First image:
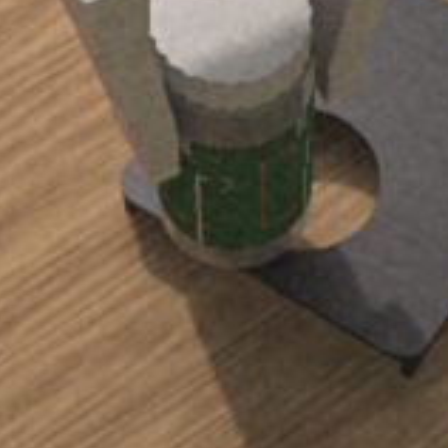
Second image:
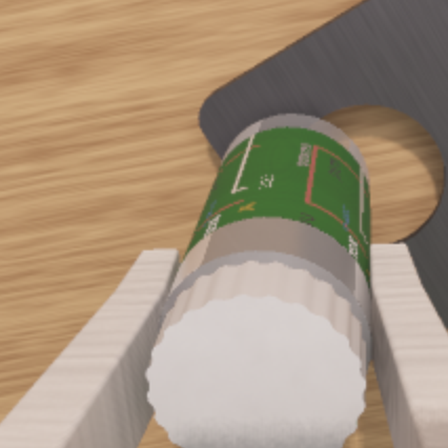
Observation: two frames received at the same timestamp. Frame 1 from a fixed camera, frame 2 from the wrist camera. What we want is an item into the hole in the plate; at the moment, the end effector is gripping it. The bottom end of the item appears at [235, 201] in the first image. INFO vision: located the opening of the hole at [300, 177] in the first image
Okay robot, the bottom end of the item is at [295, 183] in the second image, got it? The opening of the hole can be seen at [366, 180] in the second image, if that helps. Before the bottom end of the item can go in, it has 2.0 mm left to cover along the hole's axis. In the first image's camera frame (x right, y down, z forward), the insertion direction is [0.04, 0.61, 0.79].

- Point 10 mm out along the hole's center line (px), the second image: [367, 195]
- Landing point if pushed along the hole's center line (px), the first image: [235, 205]
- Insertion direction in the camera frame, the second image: [-0.02, -0.43, 0.90]
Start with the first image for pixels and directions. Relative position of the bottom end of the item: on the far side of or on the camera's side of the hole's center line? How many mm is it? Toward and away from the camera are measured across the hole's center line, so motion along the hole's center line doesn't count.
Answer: Camera's side, 8.6 mm
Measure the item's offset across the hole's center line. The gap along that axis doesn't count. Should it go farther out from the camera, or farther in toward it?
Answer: Farther out from the camera, 8.6 mm.
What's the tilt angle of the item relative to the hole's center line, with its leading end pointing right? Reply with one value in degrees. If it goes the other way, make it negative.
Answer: 0.7
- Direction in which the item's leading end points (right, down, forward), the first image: [0.05, 0.60, 0.80]
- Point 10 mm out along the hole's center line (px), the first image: [300, 158]
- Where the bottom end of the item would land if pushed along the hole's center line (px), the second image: [295, 180]
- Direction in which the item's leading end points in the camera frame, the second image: [0.00, -0.44, 0.90]
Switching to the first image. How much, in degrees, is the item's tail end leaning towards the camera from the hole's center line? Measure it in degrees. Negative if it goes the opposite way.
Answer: 0.7
